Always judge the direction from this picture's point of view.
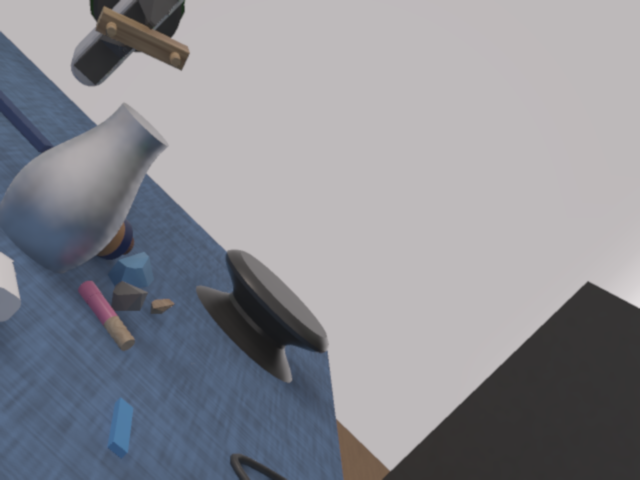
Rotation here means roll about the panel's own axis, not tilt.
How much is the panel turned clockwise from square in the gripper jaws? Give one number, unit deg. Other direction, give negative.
-19
